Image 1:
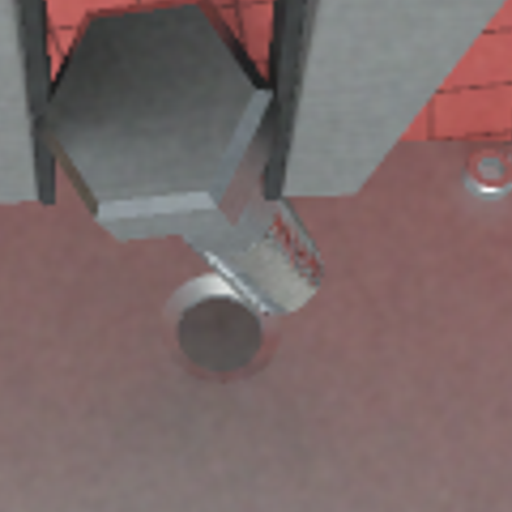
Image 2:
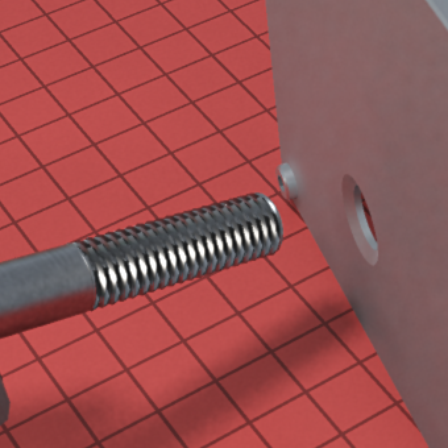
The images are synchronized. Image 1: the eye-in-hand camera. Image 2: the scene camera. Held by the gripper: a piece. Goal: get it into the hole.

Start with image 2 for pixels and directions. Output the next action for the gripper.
Swing the piece's back end 23° away from the viewer, pivoting on its tip. Move the piece 3.6 mm toward the bottom of the picture and 4.0 mm toward the viewer. Then slide it straight in.
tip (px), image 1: x=278, y=271
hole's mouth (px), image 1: x=220, y=327
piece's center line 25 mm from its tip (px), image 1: x=238, y=219
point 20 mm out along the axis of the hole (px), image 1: x=235, y=242
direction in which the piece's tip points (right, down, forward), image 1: [0.25, 0.05, 0.97]
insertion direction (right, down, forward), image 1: [-0.01, 0.34, 0.94]
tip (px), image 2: x=264, y=223
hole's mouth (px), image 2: x=359, y=219
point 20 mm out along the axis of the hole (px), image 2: x=232, y=258
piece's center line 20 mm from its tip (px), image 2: x=150, y=256
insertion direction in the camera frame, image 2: [0.91, -0.30, 0.30]
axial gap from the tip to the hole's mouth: 13.2 mm
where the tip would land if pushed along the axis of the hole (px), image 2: x=346, y=198
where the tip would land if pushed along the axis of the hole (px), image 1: x=266, y=325

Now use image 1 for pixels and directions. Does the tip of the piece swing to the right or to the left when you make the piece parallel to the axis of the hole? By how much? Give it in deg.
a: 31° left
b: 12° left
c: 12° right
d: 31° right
b

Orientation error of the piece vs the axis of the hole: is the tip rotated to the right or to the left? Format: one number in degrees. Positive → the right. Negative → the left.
12
